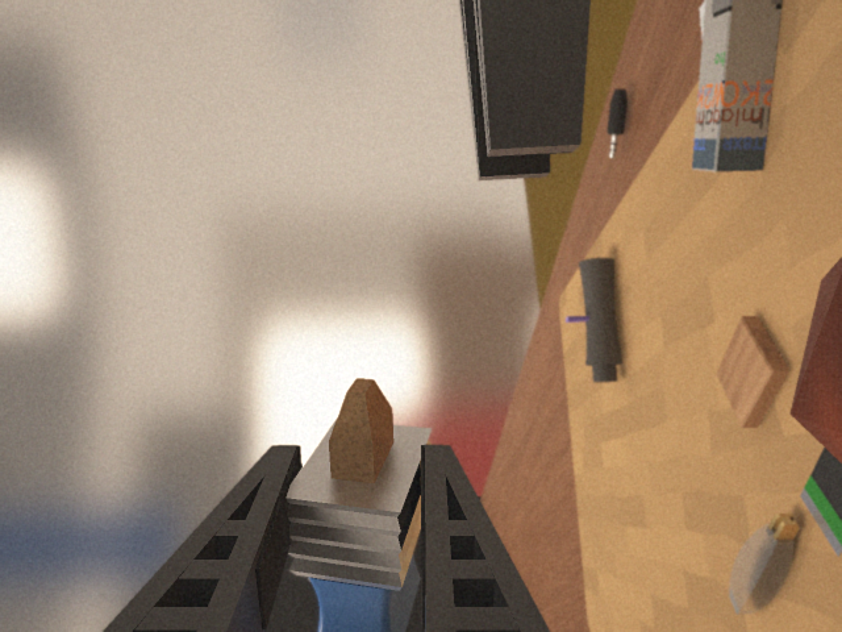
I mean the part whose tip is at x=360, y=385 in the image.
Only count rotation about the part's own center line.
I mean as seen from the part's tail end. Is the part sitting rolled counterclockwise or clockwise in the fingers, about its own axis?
Counterclockwise
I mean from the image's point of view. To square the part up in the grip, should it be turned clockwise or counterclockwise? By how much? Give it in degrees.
11.8 deg counterclockwise
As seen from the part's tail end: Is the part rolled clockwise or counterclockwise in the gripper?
Counterclockwise
